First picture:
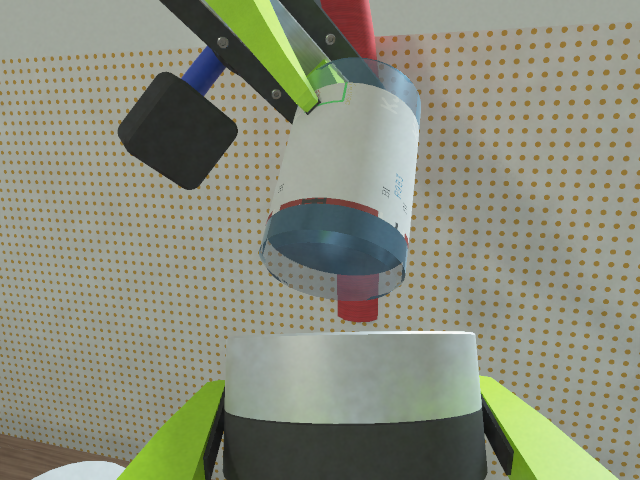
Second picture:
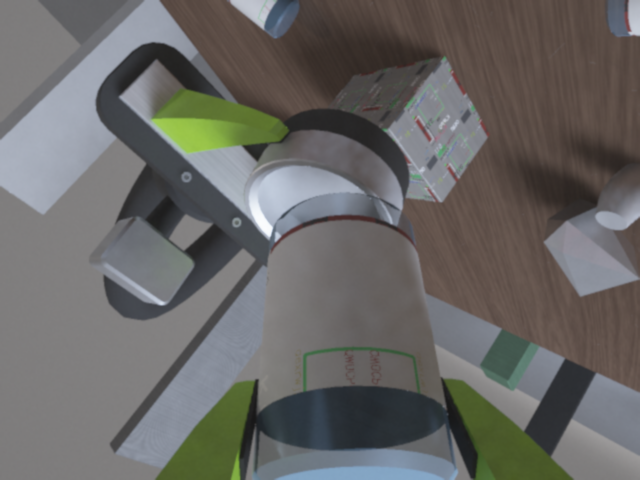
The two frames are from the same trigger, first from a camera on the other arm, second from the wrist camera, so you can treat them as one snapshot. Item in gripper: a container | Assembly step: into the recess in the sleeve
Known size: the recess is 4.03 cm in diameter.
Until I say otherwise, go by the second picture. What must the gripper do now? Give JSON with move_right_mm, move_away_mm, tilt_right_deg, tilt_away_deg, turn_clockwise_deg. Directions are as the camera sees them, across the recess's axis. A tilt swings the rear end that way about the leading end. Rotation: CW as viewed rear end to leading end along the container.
{"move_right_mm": -8.4, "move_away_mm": 17.0, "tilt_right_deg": -18, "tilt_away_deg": 6, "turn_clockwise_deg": 0}
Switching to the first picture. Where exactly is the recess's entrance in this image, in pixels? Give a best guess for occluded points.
x=349, y=335
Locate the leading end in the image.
x=329, y=275
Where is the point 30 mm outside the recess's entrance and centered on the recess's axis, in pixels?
x=344, y=193
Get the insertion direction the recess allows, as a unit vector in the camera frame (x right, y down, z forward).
[0.02, 0.97, -0.23]
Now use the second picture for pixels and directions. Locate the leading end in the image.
x=341, y=237
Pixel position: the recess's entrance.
x=315, y=220
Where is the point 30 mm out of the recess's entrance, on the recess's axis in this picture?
x=280, y=301
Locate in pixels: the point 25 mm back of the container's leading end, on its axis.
x=345, y=323
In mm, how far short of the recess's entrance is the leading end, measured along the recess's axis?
15.2 mm
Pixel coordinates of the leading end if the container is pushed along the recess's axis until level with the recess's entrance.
x=356, y=197
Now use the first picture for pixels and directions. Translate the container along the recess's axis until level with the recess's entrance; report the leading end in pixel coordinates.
x=331, y=337
